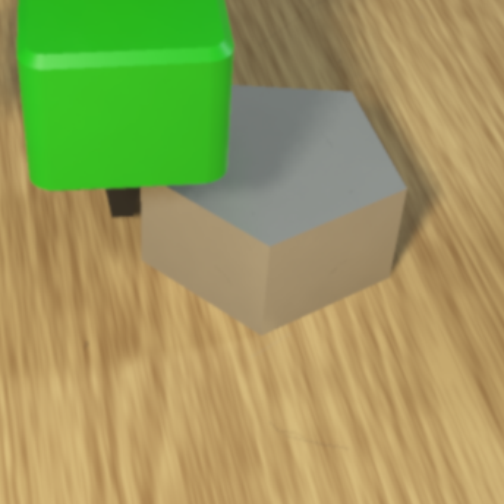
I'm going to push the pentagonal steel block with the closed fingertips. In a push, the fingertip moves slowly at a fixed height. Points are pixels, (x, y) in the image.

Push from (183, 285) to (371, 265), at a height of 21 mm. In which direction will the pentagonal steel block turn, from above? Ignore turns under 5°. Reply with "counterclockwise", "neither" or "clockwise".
counterclockwise
